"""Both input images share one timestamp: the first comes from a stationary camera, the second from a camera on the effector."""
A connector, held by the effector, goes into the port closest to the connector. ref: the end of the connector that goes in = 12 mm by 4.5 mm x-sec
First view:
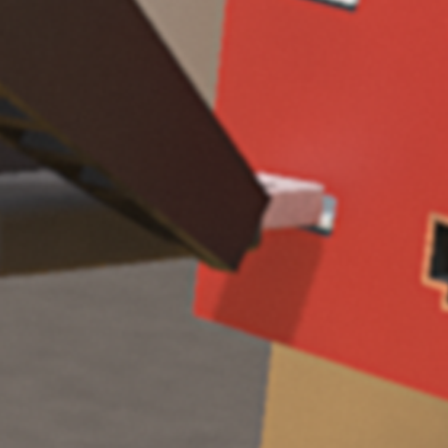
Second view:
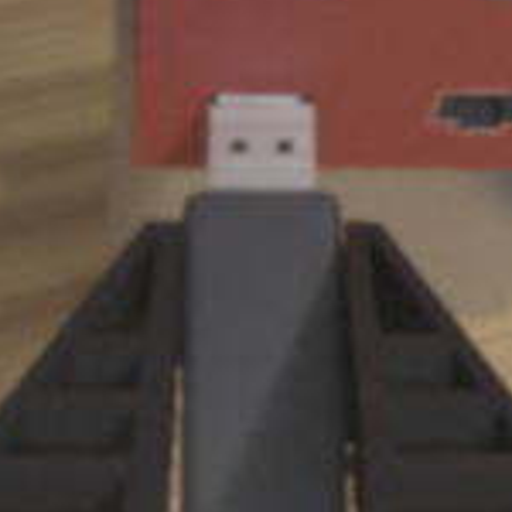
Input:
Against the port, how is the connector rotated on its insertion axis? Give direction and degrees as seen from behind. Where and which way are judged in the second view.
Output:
Anticlockwise 6°
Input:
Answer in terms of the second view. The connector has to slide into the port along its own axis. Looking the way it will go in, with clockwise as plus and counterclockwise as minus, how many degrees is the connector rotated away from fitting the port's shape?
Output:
-6°
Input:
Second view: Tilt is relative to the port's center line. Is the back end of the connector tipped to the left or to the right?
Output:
left
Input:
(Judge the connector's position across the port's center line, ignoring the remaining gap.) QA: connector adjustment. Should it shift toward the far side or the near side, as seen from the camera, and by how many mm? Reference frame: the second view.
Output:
Far side, 1 mm
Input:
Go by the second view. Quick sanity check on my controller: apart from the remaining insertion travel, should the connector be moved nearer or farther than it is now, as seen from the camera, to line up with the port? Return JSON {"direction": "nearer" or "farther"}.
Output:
{"direction": "farther"}
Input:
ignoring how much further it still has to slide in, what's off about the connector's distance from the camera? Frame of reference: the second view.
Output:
it's too close
